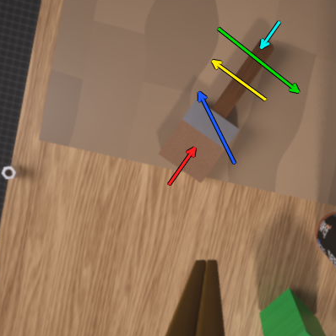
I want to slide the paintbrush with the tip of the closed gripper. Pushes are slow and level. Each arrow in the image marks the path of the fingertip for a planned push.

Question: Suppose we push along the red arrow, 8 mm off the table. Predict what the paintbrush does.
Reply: It slides along with almost no turn.
